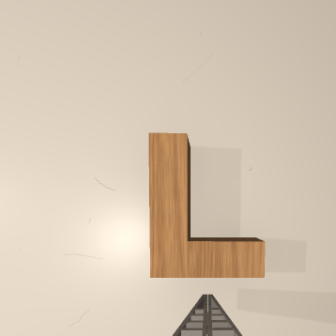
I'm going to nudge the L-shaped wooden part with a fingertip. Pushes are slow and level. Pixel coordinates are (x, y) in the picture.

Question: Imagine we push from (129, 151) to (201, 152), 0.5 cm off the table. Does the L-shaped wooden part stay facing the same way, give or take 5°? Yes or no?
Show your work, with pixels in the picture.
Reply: In the picture, it goes mostly right.
The center of mass is at (190, 225).
The push's line passes above the center of mass.
Pushing right, above the center of mass, turns it clockwise.
Answer: No
